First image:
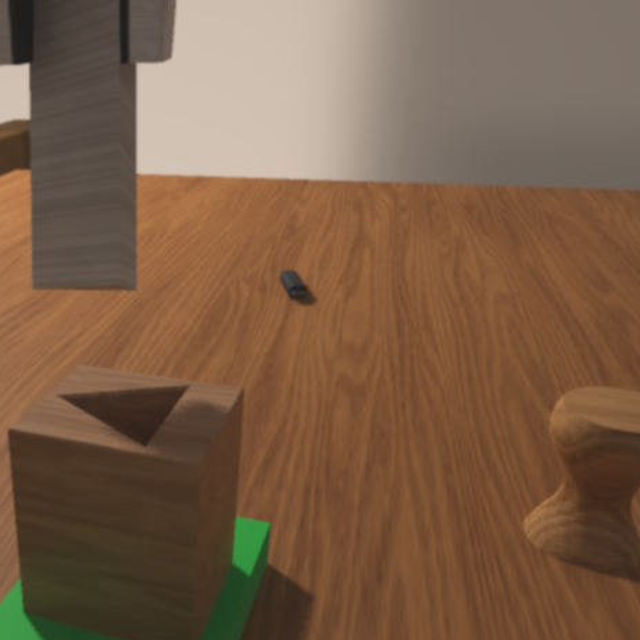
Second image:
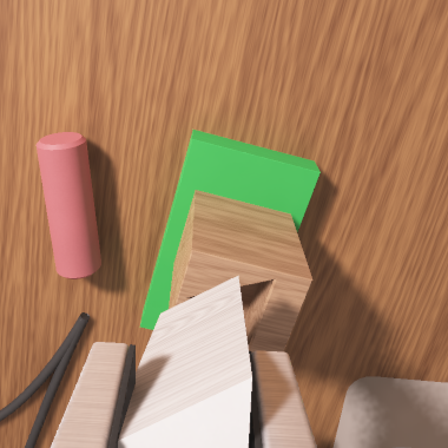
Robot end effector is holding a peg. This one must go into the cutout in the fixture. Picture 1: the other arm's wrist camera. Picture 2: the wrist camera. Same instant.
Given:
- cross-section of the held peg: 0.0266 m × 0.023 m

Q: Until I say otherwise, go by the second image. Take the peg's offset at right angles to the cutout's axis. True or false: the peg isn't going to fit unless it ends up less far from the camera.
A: False
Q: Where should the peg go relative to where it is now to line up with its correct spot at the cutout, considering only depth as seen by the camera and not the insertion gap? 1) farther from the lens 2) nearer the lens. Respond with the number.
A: 1
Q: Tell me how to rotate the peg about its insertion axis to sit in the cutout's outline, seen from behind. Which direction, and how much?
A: Clockwise, 13 degrees
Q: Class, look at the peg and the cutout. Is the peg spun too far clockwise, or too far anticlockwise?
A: anticlockwise
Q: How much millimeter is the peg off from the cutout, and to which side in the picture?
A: 8.6 mm to the left
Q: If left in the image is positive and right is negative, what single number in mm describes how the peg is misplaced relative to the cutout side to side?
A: +8.6 mm
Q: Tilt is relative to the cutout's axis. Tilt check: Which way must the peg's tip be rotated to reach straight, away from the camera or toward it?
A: The tip must be rotated 21° toward the camera.
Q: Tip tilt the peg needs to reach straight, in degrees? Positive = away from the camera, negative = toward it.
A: -21°
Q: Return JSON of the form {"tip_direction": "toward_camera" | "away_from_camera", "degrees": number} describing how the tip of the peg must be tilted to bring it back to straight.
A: {"tip_direction": "toward_camera", "degrees": 21}
